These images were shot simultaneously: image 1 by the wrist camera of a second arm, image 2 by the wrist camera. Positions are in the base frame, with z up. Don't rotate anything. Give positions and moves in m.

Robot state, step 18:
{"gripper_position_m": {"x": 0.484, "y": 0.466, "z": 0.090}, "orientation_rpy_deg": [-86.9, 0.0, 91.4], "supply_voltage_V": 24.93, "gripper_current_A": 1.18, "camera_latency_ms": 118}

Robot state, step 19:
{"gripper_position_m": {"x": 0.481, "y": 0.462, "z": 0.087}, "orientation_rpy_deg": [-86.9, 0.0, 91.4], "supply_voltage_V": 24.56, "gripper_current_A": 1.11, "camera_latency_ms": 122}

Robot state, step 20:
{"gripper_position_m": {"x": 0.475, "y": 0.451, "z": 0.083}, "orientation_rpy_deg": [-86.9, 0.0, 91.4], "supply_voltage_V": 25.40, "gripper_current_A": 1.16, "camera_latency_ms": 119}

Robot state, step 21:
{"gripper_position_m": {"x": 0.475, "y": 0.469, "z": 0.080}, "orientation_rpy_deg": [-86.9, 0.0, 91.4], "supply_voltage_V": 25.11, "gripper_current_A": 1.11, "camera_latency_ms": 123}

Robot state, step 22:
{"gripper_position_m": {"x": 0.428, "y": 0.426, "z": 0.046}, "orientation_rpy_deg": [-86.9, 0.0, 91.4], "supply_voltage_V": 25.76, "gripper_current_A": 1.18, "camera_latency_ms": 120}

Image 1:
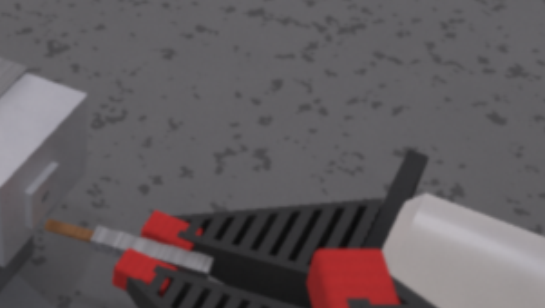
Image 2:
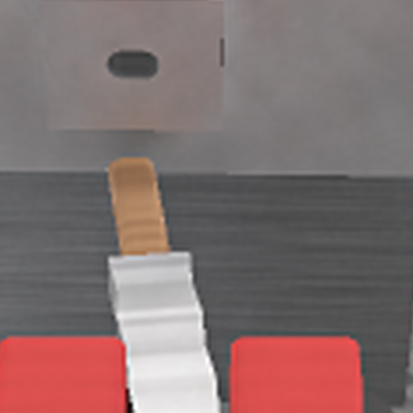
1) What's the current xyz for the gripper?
{"x": 0.428, "y": 0.426, "z": 0.046}
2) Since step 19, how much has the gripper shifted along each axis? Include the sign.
{"x": -0.053, "y": -0.036, "z": -0.041}
